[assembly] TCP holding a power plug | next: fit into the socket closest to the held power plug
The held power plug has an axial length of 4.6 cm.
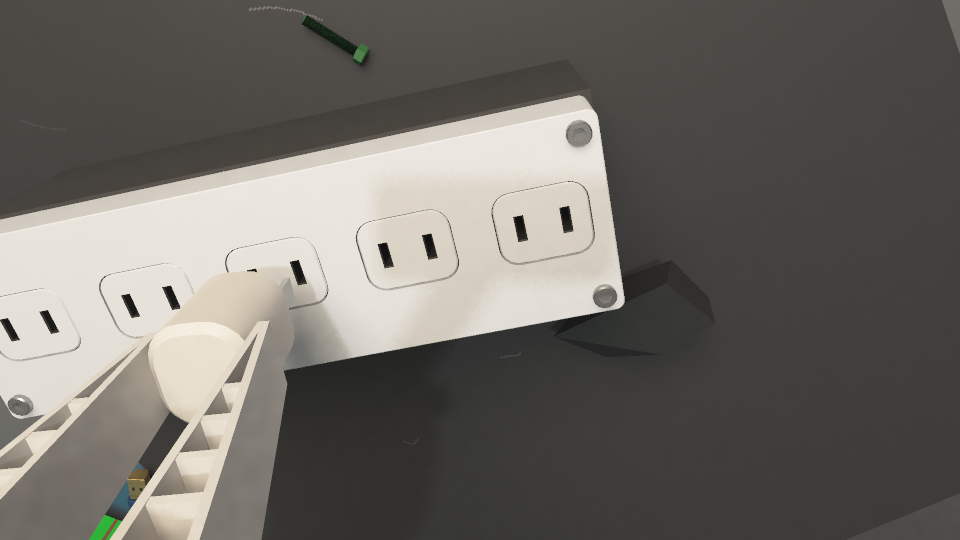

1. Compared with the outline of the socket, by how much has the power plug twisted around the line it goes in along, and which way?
Clockwise, 5.3°.

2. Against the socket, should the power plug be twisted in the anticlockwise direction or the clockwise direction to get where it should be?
anticlockwise

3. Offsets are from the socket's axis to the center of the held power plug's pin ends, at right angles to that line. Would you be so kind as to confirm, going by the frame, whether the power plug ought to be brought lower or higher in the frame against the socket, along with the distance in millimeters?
Lower, 0.7 mm

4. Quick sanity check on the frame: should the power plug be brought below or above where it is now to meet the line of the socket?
Below

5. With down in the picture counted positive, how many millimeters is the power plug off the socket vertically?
-0.7 mm
